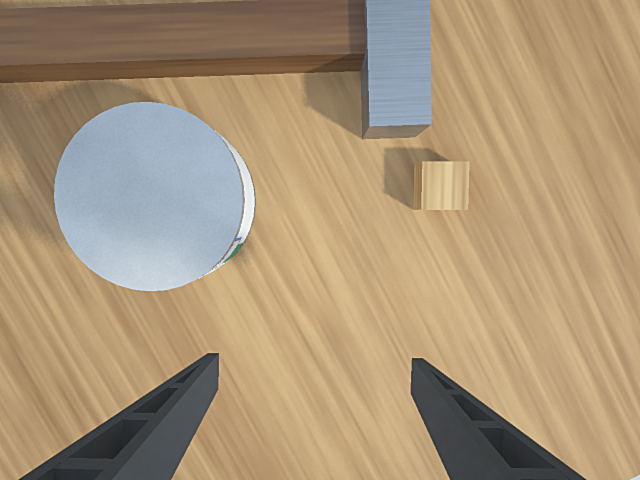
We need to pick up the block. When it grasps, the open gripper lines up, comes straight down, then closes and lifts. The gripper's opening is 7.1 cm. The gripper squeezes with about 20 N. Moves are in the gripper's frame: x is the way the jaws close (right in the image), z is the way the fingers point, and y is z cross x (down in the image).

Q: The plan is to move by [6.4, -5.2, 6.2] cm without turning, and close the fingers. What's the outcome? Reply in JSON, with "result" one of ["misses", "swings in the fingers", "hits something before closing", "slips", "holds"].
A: {"result": "misses"}

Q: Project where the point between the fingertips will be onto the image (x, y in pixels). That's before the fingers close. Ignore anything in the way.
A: [438, 229]
